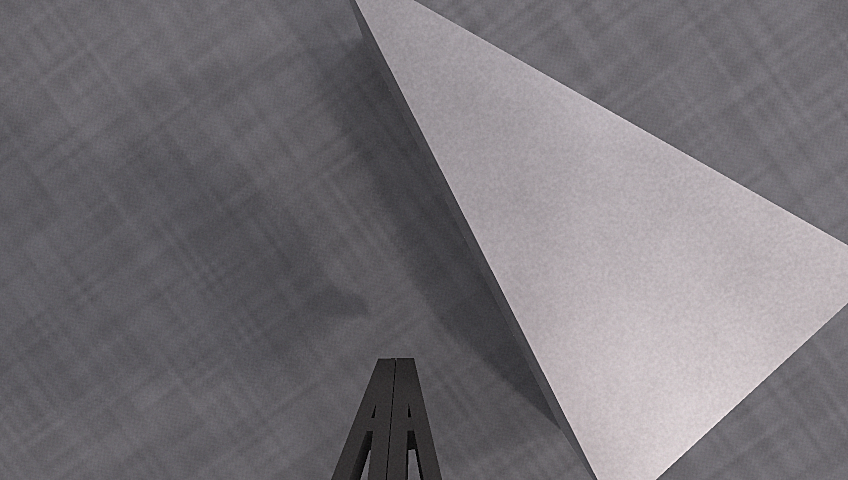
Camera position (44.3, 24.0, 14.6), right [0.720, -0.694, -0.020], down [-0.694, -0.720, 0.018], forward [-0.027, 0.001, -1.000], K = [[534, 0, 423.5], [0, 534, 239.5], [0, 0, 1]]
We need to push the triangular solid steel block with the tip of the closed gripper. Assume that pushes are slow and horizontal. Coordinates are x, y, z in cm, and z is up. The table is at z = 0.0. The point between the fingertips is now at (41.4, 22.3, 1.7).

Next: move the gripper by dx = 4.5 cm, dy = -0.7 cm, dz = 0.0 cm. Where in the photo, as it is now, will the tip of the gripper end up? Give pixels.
(549, 258)

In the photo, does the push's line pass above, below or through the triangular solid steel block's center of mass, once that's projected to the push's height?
Through it

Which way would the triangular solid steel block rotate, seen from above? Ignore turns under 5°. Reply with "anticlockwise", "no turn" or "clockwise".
no turn

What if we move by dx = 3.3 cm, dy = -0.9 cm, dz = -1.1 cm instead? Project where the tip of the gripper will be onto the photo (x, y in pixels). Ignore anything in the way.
(514, 290)
